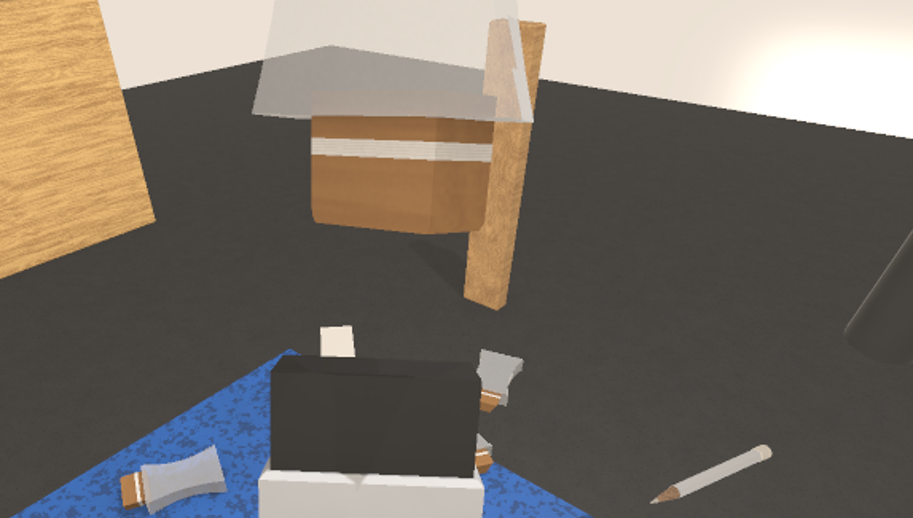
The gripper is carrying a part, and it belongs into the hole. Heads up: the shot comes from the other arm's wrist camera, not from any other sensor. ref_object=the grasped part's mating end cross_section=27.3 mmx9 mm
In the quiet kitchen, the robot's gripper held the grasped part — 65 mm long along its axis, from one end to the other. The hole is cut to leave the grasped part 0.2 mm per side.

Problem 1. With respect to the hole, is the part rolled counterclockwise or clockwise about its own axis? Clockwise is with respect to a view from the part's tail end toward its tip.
Clockwise

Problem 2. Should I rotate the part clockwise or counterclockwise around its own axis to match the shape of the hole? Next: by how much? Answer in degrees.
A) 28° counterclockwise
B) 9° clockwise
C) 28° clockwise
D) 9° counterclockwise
A

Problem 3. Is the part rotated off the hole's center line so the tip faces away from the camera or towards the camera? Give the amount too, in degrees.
Away, 7°

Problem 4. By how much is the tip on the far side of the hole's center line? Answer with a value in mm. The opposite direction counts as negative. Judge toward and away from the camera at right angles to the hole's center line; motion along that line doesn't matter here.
0.0

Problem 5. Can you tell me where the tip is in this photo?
[383, 225]

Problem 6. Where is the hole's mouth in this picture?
[376, 366]

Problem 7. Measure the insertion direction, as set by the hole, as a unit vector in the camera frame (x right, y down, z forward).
[-0.04, 0.97, 0.26]

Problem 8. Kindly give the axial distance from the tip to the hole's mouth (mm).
21.0 mm

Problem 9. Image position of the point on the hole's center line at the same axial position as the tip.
[382, 225]

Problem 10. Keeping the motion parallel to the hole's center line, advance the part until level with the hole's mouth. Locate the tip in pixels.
[377, 366]

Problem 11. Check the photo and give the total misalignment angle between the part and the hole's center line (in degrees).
7°

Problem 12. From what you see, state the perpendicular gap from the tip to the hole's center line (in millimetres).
0.1 mm
